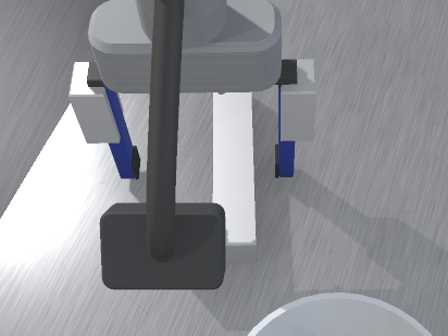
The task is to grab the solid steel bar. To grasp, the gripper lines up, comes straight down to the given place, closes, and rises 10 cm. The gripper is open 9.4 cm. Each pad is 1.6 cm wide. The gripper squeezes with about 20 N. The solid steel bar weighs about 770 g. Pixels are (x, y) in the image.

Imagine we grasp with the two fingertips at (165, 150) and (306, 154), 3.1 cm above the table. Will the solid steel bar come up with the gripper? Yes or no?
No
